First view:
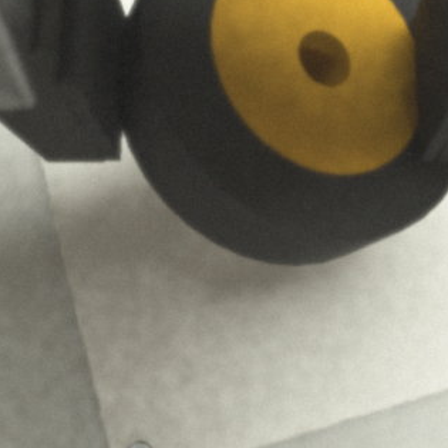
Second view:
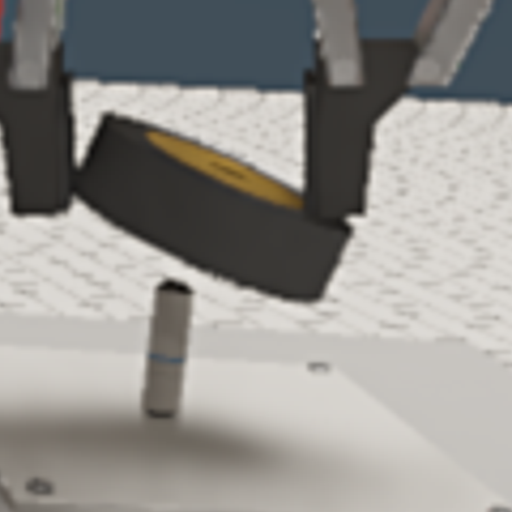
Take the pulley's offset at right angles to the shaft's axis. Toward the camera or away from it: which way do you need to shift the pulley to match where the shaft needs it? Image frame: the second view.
Away
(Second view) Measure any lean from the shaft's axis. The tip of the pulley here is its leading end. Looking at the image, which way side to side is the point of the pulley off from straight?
Left
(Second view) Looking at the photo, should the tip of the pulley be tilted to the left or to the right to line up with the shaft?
To the right.
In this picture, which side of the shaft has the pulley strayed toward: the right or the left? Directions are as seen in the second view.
It has strayed toward the right.
